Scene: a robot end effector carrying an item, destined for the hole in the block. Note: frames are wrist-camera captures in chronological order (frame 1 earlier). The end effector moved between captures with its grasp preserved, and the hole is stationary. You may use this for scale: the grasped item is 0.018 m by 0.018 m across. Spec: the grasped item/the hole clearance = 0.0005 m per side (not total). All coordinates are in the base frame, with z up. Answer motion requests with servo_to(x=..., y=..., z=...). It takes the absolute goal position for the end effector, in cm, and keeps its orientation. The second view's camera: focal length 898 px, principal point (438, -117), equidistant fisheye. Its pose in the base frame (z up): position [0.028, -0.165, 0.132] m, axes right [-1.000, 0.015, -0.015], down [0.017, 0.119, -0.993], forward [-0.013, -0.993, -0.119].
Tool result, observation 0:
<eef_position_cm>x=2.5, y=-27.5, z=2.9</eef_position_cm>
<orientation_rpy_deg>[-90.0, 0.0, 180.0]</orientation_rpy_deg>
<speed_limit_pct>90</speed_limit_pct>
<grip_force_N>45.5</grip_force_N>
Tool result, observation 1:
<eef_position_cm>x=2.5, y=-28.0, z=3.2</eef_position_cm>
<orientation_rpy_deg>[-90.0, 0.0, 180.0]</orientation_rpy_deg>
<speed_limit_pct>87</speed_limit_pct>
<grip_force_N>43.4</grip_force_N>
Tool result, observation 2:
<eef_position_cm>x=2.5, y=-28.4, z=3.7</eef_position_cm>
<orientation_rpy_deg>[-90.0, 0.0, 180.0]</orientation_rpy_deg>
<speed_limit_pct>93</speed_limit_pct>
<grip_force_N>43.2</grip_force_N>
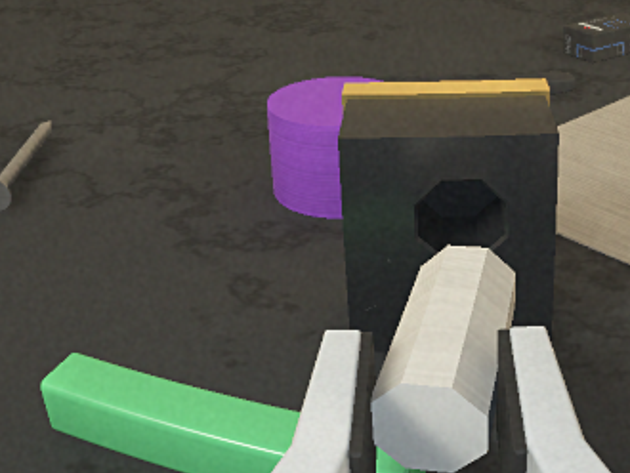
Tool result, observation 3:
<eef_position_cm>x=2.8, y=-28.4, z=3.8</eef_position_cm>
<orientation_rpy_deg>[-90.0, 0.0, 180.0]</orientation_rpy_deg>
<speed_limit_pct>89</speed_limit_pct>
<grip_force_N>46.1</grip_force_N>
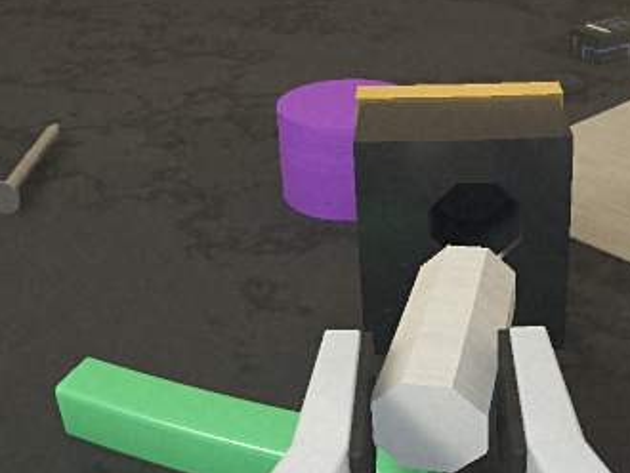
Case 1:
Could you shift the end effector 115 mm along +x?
servo_to(x=14.3, y=-28.4, z=3.8)
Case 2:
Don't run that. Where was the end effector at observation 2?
x=2.5, y=-28.4, z=3.7
